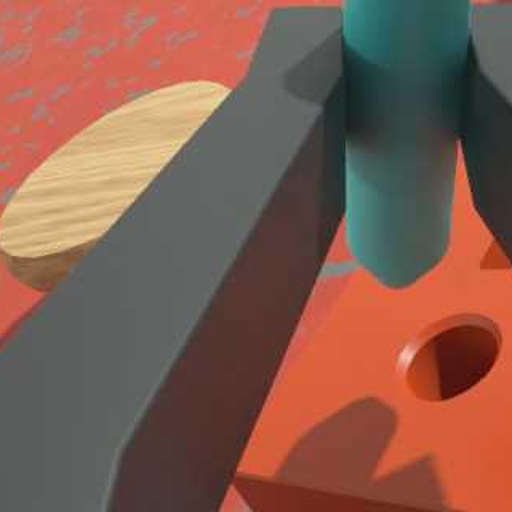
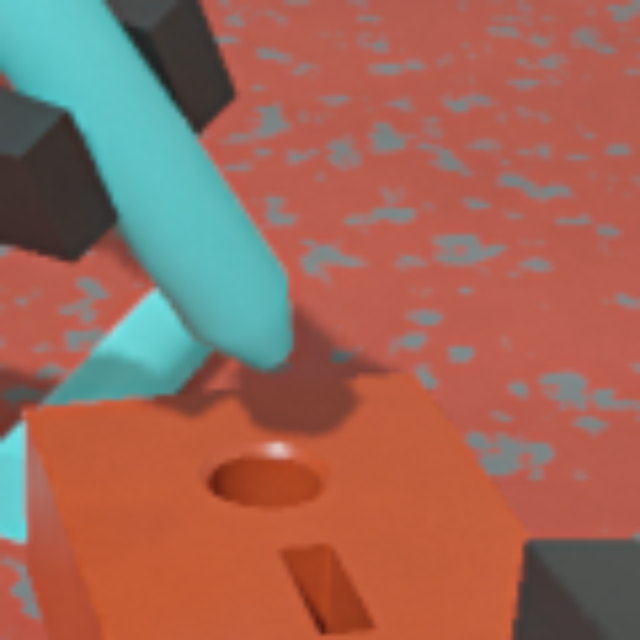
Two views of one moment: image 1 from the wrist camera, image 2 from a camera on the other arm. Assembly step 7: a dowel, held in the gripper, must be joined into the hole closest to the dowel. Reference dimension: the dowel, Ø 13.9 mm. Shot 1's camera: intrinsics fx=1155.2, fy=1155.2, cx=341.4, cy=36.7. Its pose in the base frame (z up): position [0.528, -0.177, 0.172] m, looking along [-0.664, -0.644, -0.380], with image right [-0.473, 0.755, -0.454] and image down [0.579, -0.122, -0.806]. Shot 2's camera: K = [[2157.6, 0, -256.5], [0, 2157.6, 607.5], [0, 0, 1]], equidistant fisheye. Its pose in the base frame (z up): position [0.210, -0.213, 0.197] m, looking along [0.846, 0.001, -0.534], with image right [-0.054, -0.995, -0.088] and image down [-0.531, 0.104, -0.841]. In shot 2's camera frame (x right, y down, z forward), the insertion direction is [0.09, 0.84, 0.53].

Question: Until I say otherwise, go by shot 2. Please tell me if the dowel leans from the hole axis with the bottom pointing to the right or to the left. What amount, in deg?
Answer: Right, 31°
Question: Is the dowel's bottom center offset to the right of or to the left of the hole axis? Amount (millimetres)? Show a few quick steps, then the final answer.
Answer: Bottom at (271, 353), hole at (265, 474)
Gap along the axis ≈ 16.7 mm
Pushed straight in, it lands at (267, 474)
Its miss has a component of 1.9 px to the right
Scale that way ≈ 7.98 px/mm
Offset = 1.9 / 7.98 = 0.2 mm
Answer: Right, 0.2 mm
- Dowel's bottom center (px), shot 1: (396, 271)
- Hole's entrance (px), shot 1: (447, 356)
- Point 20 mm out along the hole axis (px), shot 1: (386, 254)
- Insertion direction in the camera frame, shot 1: [0.45, 0.81, 0.38]
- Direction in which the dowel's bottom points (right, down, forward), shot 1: [0.01, 0.72, 0.69]
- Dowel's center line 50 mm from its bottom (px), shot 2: (44, 25)
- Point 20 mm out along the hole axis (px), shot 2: (270, 329)
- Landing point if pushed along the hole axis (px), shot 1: (446, 355)
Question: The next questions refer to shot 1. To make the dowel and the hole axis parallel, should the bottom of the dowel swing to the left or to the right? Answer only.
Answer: Right
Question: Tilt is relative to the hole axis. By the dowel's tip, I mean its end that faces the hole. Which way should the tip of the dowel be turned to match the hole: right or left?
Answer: Right
